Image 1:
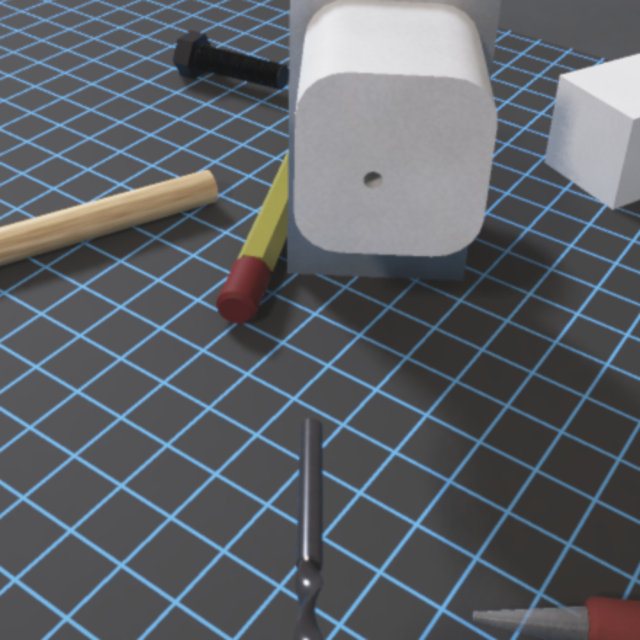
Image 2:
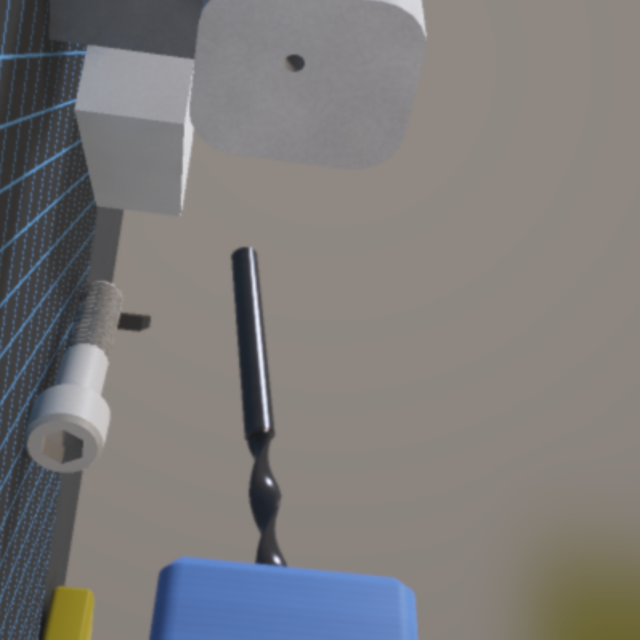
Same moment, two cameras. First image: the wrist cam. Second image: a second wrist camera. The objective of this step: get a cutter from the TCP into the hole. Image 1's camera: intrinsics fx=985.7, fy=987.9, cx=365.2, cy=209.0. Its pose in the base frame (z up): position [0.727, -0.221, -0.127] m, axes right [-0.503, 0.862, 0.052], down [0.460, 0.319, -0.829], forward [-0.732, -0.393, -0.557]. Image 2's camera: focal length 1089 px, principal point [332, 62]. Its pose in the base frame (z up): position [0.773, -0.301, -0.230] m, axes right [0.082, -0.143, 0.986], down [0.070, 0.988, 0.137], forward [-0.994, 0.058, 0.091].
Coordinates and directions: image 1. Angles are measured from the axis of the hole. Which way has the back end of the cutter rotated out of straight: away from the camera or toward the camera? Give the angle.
Toward the camera, 8°
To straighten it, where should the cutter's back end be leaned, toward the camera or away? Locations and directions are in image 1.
It should be leaned away from the camera.
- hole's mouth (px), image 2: [294, 63]
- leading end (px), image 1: [311, 425]
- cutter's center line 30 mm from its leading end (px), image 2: [264, 485]
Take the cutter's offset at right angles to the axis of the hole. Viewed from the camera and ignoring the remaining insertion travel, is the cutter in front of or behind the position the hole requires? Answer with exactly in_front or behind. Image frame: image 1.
behind
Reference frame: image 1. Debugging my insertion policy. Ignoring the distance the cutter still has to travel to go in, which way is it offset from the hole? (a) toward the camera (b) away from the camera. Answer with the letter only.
b
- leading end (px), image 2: [244, 254]
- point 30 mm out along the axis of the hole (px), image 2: [287, 182]
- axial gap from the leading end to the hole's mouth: 53.8 mm
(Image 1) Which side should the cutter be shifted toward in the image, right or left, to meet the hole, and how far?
Right, 8.4 mm
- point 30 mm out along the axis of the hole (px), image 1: [374, 285]
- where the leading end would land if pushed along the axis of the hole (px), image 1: [325, 204]
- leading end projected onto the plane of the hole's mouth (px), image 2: [267, 15]
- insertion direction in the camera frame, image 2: [0.00, -0.56, 0.83]
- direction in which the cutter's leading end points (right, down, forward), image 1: [-0.04, -0.44, 0.90]
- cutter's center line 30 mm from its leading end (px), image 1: [309, 604]
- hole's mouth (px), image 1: [373, 180]
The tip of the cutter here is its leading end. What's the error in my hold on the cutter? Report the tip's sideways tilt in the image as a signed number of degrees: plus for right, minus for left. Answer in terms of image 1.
-2°
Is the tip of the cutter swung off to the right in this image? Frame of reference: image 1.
No.
